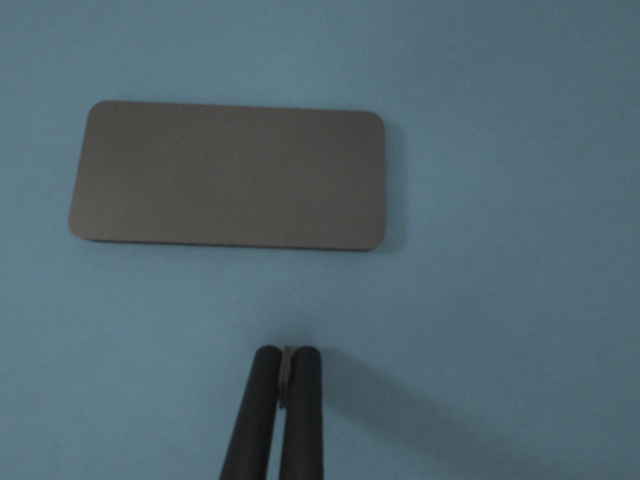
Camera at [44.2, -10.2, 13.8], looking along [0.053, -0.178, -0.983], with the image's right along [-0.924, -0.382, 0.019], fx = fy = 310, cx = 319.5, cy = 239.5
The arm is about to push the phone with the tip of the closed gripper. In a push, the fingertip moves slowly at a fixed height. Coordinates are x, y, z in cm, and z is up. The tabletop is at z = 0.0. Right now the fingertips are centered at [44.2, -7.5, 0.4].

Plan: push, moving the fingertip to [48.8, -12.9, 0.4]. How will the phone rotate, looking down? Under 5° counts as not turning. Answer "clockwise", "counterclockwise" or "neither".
neither
